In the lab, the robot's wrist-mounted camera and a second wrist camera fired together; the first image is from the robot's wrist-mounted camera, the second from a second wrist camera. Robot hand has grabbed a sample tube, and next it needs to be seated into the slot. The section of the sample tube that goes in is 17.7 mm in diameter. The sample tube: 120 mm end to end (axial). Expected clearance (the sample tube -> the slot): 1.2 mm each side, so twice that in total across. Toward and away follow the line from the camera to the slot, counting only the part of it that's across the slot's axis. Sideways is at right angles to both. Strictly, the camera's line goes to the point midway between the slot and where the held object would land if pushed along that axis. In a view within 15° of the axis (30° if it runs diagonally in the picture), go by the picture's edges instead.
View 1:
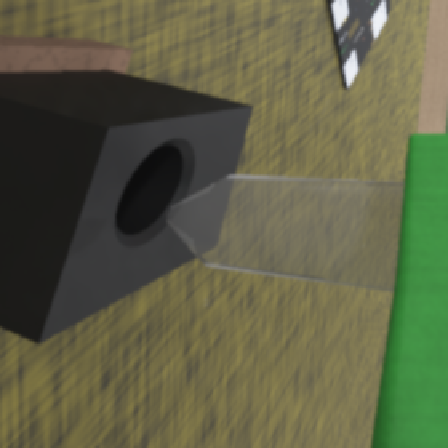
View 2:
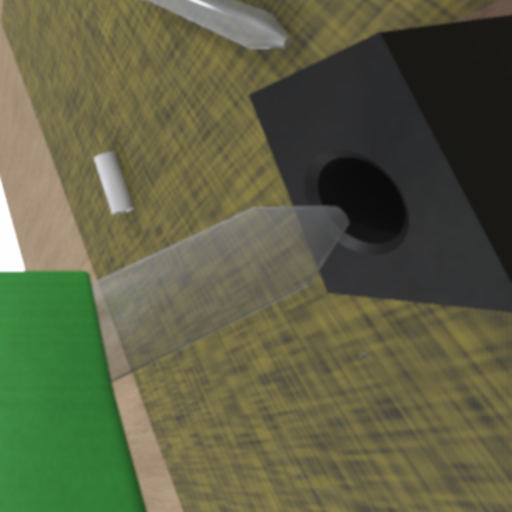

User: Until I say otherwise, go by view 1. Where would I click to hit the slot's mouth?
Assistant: (158, 190)

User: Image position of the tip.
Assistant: (175, 214)

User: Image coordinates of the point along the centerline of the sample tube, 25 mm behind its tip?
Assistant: (258, 222)

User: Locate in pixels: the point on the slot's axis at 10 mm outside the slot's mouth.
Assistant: (192, 201)

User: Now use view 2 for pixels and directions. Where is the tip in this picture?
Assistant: (339, 215)

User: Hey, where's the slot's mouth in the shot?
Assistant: (350, 201)

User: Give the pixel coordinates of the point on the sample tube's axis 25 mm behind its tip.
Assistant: (240, 263)

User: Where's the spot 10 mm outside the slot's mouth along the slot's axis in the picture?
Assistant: (316, 209)

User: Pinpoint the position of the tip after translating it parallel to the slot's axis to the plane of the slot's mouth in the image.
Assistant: (366, 208)

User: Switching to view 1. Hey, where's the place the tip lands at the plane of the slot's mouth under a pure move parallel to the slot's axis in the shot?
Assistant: (148, 205)

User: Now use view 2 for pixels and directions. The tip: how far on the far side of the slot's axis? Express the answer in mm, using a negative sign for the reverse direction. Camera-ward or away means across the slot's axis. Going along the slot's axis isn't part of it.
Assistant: -2.7

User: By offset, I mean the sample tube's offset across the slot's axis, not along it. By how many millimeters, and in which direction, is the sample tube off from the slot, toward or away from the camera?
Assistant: 2.7 mm toward the camera

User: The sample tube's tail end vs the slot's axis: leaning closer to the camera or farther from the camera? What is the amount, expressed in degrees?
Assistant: 15° farther

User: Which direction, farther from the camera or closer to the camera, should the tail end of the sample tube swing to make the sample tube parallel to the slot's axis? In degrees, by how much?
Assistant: 15° closer

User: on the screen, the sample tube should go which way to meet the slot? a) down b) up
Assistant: b

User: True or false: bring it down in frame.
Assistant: False

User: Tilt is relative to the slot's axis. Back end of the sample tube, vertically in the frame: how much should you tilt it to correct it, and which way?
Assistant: 10°, up

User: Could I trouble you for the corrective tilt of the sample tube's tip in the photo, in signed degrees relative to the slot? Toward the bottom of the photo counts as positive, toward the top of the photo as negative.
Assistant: +10°

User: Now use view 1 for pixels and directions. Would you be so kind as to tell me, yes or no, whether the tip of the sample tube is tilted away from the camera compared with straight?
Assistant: Yes
